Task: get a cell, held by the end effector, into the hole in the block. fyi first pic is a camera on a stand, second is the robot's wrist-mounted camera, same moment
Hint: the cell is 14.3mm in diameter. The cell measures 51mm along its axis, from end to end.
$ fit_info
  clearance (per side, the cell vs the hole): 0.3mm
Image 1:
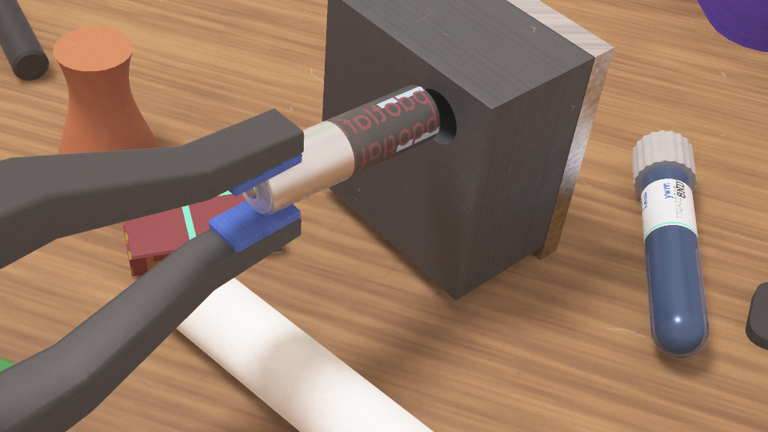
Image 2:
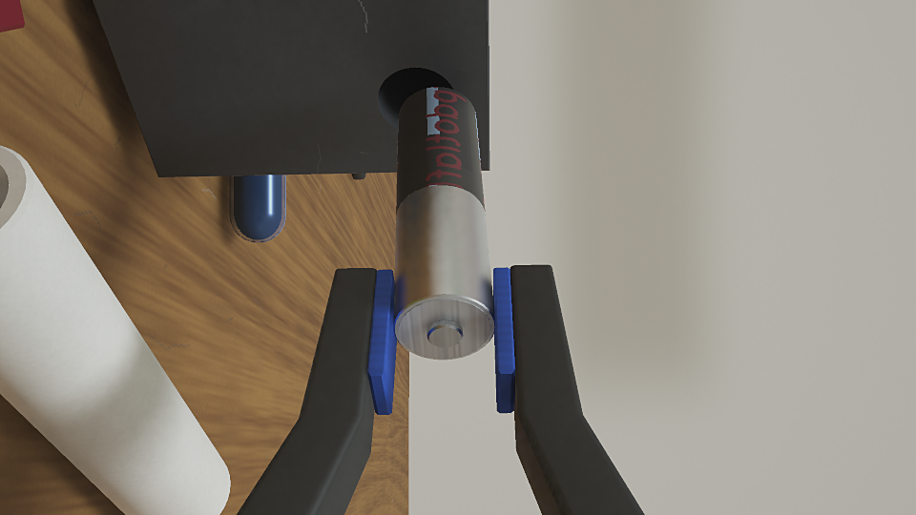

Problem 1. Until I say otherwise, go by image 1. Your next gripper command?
Tilt the cell's tail end 2° further from the camera, pivoting on its tip. Shift the cell 2.6 mm toward the bottom of the picture and 3.0 mm further from the camera. Then guide it straight in.
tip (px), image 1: [420, 112]
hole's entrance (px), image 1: [436, 116]
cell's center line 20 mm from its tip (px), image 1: [358, 139]
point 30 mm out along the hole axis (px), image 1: [342, 162]
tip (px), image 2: [437, 118]
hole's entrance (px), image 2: [416, 101]
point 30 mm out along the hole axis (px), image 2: [409, 207]
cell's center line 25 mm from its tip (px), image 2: [440, 210]
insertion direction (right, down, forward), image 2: [0.00, -0.70, 0.71]
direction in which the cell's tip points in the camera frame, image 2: [-0.04, -0.70, 0.71]
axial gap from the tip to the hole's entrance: 5.7 mm
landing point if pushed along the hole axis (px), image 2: [437, 101]
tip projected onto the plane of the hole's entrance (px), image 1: [437, 104]
